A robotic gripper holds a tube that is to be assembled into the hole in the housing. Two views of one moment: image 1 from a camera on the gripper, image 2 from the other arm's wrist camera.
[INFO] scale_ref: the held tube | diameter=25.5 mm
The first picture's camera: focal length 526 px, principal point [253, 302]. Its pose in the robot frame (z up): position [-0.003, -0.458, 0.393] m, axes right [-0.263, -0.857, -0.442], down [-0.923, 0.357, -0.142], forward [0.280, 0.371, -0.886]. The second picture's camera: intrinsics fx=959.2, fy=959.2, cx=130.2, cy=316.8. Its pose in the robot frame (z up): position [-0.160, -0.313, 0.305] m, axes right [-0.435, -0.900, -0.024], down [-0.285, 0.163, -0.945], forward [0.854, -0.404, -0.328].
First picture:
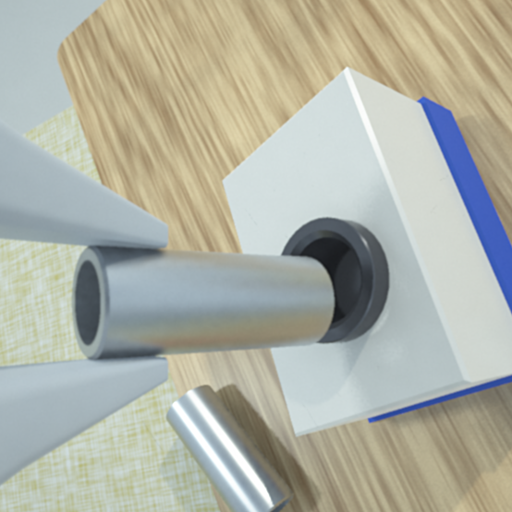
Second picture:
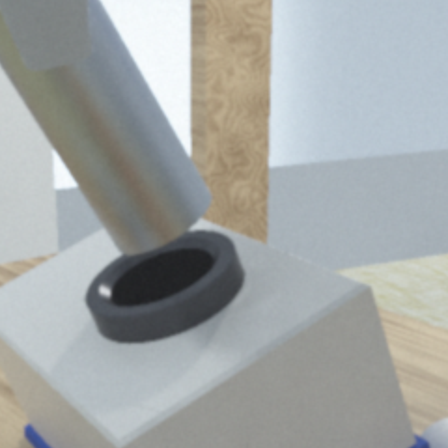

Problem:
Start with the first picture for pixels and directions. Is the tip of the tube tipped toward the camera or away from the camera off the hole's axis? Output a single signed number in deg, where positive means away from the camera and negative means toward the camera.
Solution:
-9
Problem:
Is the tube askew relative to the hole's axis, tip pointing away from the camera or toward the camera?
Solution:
Toward
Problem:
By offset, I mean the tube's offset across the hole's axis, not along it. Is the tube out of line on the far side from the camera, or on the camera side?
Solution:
On the camera side, 6.1 mm.
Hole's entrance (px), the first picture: [320, 280]
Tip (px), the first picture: [303, 301]
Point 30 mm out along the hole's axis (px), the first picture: [250, 277]
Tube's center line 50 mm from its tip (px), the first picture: [138, 302]
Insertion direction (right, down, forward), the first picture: [0.73, 0.00, 0.69]
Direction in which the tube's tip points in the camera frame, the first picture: [0.82, -0.01, 0.57]
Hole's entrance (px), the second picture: [158, 270]
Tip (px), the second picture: [163, 220]
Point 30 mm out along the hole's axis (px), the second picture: [114, 163]
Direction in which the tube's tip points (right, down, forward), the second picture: [0.49, 0.75, 0.44]
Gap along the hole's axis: 14.8 mm
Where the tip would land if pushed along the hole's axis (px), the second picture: [184, 273]
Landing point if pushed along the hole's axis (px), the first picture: [335, 301]
